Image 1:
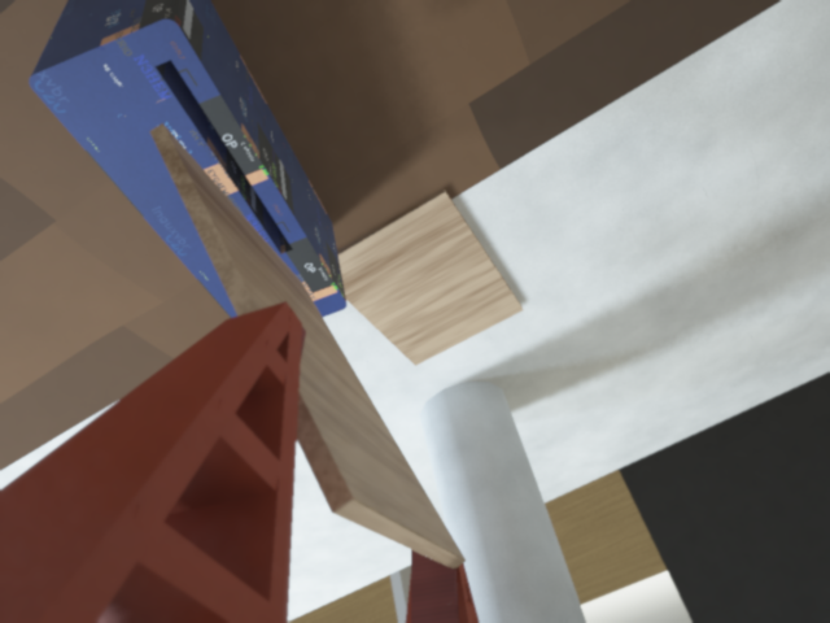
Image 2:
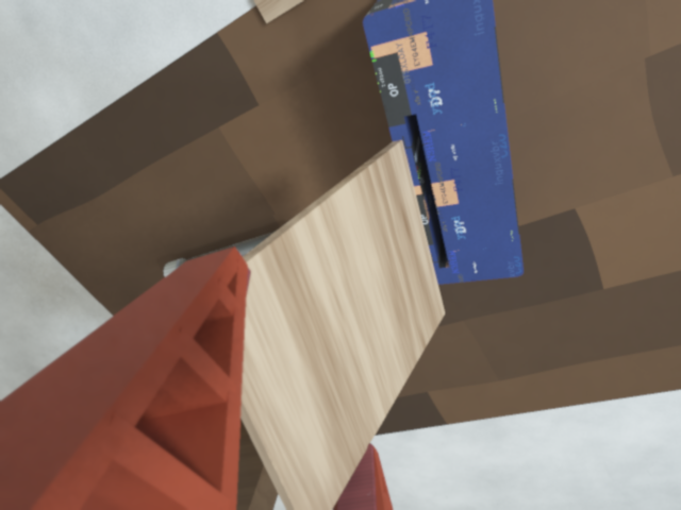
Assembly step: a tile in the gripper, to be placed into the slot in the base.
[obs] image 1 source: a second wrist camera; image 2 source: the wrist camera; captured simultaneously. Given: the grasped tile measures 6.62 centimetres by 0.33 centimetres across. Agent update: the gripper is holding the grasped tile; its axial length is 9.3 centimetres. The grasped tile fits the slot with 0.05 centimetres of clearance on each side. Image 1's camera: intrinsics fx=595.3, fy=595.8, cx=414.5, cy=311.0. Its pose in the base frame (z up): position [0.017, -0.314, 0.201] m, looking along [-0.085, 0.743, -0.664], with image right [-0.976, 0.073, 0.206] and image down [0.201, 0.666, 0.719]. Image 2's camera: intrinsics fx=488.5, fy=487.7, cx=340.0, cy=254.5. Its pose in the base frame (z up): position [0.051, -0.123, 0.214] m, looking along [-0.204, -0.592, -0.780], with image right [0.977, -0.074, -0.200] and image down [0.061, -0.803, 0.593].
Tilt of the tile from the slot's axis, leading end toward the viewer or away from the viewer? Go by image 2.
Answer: away
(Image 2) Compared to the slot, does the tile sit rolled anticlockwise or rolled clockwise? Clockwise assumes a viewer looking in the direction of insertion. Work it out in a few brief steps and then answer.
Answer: Across its leading end, its midline runs from [397, 140] to [441, 312]
Matched to the slot, that would run from [403, 139] to [436, 312]
So it's rolled about 3° anticlockwise
Answer: anticlockwise
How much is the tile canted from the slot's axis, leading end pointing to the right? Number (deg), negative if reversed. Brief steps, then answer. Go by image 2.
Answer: Leading end at [421, 233]
50 mm back along its center line: [353, 316]
If it were straight, that would be at [407, 338]
The difference has a component of 56.3 px to the left
At about 3.75 px/mm, that's 56.3 / 3.75 = 15.0 mm
Its back end leans asin(15.0 / 50) = 17° that way, so its leading end points to the right
Answer: 17
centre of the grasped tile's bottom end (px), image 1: [239, 220]
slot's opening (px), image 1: [234, 171]
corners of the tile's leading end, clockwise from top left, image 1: [149, 131], [162, 122], [301, 281], [292, 288]
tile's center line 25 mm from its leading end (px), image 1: [274, 283]
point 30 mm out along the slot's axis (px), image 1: [234, 238]
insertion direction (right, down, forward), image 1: [-0.21, -0.72, 0.66]
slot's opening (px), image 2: [428, 198]
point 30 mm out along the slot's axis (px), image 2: [423, 244]
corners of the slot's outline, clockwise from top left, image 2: [403, 116], [416, 113], [449, 267], [439, 268]
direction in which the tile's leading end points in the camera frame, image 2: [0.48, -0.48, 0.73]
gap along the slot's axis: 23.2 mm
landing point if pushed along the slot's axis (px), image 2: [425, 199]
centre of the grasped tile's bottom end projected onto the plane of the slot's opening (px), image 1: [238, 169]
